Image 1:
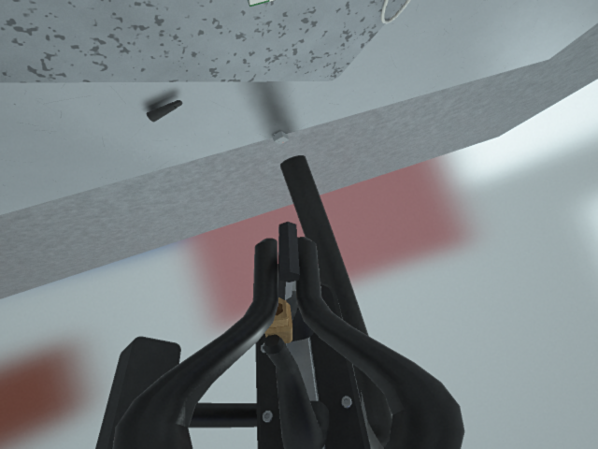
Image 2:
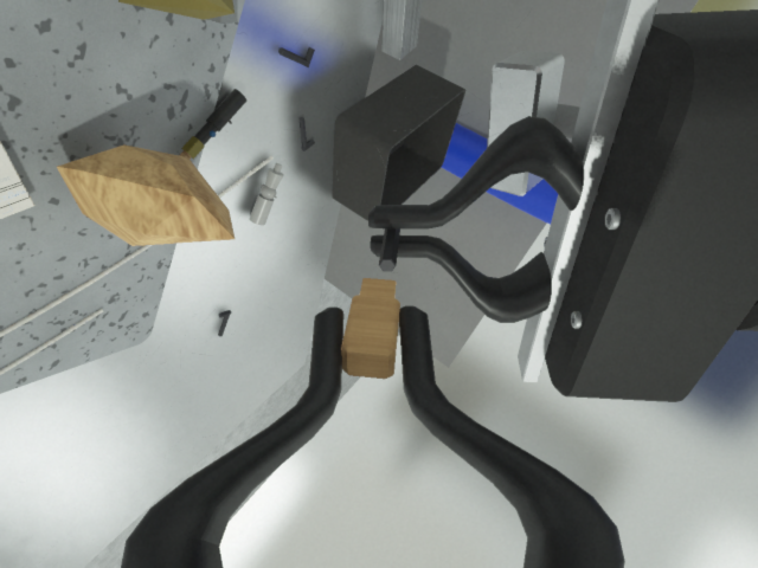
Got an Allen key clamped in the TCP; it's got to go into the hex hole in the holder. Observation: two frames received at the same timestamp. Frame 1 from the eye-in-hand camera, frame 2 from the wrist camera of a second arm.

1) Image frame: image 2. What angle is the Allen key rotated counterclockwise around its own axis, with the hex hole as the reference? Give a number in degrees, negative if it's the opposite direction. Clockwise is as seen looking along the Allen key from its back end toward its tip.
-5
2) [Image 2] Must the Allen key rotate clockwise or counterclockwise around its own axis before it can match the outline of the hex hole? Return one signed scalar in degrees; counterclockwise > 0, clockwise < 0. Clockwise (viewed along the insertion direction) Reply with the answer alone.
5
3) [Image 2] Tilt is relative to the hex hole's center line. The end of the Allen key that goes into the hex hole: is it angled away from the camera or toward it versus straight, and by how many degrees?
Toward the camera, 3°
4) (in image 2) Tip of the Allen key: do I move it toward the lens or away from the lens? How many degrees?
Away from the lens, 3°
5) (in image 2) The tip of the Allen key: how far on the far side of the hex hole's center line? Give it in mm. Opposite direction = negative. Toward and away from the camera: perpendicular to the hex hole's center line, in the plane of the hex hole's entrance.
3.0
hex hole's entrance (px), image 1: (276, 308)
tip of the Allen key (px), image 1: (284, 293)
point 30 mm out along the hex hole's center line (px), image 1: (271, 266)
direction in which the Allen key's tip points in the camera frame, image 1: [-0.06, 0.60, 0.80]
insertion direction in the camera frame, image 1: [-0.01, 0.60, 0.80]
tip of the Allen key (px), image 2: (387, 265)
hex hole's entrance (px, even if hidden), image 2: (379, 289)
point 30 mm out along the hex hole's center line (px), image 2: (388, 225)
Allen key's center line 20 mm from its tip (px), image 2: (392, 229)
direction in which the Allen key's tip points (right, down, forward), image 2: [-0.10, 0.61, -0.79]
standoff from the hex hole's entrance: 13.8 mm
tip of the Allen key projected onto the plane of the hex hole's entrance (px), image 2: (382, 299)
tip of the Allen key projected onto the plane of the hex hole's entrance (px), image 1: (285, 310)
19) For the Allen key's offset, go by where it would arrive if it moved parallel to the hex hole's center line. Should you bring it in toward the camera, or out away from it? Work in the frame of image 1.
Out away from it
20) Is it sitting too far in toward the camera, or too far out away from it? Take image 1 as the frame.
Too far in toward the camera
